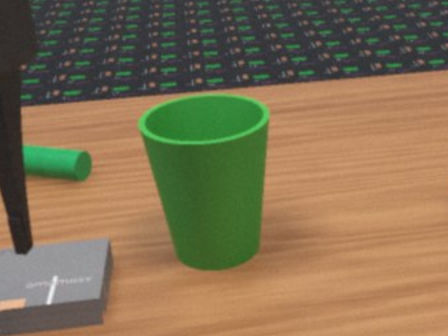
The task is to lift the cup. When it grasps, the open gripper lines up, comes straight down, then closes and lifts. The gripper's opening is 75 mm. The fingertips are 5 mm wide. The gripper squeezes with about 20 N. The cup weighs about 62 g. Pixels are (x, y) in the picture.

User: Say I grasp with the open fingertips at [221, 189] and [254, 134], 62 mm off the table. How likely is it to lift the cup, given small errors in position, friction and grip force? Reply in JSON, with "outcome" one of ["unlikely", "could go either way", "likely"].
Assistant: {"outcome": "could go either way"}
